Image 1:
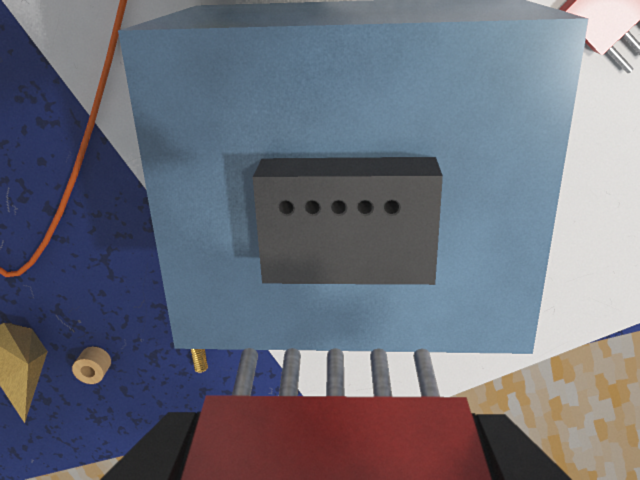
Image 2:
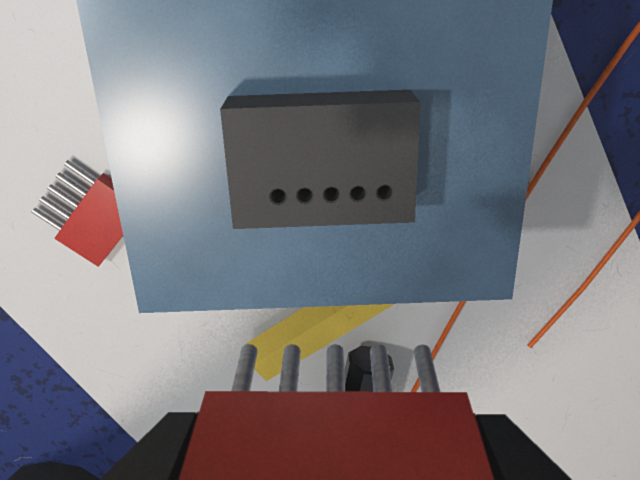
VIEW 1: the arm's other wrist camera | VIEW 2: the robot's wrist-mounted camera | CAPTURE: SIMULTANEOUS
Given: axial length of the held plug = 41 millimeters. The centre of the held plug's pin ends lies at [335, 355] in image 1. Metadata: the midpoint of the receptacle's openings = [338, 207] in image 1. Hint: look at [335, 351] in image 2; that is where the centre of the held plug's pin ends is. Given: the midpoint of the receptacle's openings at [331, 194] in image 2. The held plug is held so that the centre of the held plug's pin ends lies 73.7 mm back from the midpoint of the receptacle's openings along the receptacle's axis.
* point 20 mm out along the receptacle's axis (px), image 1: [335, 237]
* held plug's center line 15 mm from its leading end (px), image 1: [335, 412]
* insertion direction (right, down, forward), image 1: [0.07, -0.45, 0.89]
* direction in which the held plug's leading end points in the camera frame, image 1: [0.02, -0.44, 0.90]
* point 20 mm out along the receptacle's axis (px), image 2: [334, 222]
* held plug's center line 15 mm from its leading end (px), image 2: [335, 408]
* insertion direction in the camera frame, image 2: [-0.02, -0.44, 0.90]
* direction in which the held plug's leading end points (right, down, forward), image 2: [0.02, -0.44, 0.90]
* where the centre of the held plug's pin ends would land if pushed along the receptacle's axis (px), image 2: [324, 201]
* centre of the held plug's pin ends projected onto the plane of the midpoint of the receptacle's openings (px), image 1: [345, 201]
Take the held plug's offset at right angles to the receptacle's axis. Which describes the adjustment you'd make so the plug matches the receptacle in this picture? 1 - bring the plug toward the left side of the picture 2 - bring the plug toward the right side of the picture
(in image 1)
1
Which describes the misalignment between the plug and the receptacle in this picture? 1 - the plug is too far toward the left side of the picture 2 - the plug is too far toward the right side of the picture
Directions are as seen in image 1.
2
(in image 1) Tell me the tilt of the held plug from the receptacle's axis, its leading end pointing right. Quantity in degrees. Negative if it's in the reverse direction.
-2.4
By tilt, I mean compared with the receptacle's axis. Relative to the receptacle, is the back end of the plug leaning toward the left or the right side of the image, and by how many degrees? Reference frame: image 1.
Toward the right side, 2.4 degrees
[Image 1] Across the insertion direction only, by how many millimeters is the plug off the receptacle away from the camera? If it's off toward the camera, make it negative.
-2.3 mm
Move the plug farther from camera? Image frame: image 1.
Yes
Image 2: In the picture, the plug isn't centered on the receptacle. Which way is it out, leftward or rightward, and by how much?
Leftward, 2.3 mm
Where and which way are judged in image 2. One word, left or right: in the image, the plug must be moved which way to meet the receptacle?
right
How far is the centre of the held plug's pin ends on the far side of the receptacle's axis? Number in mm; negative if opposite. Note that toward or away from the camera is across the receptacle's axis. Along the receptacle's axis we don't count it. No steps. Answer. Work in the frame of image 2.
1.9
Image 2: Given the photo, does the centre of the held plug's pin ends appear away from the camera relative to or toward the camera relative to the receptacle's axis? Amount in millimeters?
away, 1.9 mm
